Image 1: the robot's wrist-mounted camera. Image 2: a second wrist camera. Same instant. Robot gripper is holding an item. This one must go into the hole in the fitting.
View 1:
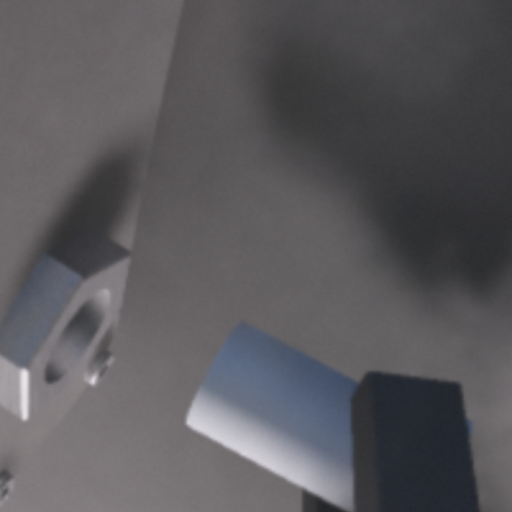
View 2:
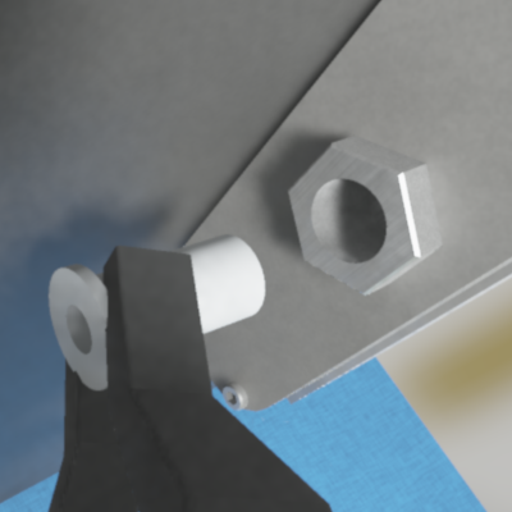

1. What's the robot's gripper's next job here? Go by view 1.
Tilt the item's tail end 4 degrees down in the image, pivoting on its tip. Move the item 5.0 mm down in the image and 6.2 mm away from the camera. Then slide it straight in.
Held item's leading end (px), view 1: (215, 372)
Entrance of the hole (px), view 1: (77, 336)
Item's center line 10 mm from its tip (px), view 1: (297, 416)
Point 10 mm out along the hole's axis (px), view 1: (147, 382)
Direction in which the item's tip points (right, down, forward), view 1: [-0.88, -0.47, 0.01]
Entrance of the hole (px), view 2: (347, 221)
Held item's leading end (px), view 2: (234, 275)
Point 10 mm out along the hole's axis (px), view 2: (300, 241)
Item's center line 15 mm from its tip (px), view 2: (150, 304)
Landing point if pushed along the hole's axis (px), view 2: (311, 242)
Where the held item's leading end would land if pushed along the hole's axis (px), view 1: (88, 291)
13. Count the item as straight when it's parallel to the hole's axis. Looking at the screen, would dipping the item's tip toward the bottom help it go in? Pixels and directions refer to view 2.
No
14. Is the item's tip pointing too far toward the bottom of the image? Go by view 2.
Yes
